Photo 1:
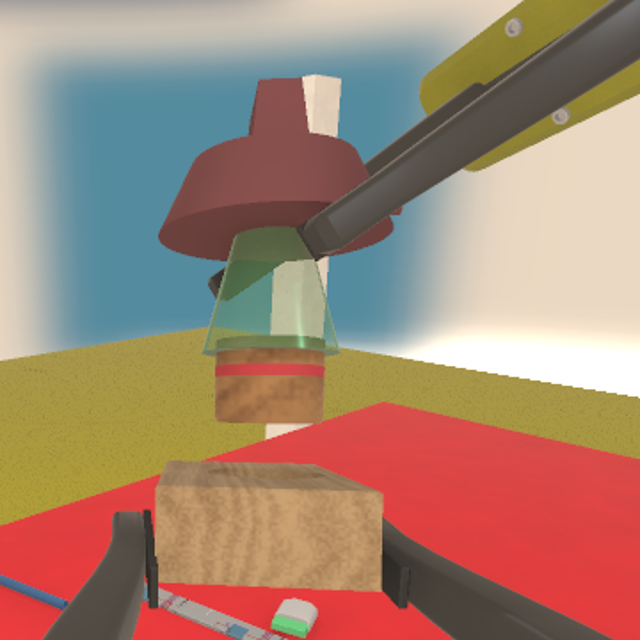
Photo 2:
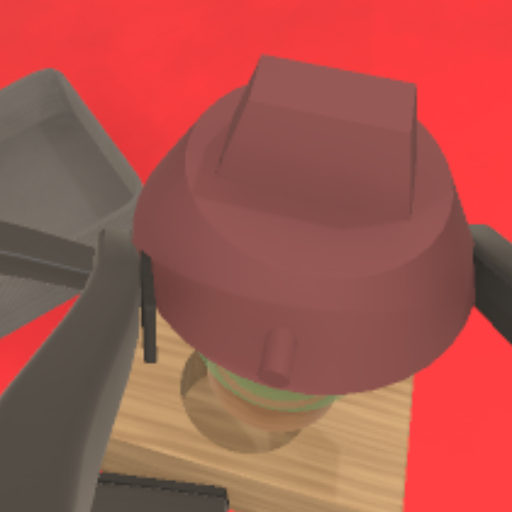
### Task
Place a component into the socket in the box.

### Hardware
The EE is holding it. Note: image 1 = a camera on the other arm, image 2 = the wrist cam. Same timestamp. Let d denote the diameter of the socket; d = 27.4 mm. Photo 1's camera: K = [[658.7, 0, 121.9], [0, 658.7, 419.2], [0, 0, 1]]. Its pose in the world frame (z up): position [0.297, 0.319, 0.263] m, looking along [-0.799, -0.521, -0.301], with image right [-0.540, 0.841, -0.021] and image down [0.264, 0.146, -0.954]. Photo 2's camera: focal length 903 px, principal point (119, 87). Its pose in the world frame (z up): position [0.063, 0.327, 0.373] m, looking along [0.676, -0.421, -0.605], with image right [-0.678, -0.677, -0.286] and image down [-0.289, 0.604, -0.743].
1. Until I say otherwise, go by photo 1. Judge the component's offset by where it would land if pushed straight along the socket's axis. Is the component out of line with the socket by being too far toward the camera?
No

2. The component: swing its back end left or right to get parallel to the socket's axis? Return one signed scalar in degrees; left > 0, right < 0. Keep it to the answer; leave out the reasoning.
0
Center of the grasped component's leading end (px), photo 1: (268, 422)
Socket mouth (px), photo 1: (264, 473)
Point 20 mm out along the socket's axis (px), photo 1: (266, 389)
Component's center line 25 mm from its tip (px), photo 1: (270, 321)
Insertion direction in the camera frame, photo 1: [-0.02, 1.00, 0.01]
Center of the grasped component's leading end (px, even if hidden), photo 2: (271, 371)
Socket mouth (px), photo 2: (245, 389)
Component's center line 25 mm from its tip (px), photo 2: (286, 303)
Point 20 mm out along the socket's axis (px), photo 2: (254, 340)
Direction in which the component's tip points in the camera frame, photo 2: [0.01, 0.71, 0.70]
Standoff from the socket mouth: 12 mm
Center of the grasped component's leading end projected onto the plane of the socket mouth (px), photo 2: (265, 399)
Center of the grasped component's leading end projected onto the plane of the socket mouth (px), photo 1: (267, 471)

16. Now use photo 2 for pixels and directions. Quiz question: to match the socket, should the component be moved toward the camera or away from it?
Away from it
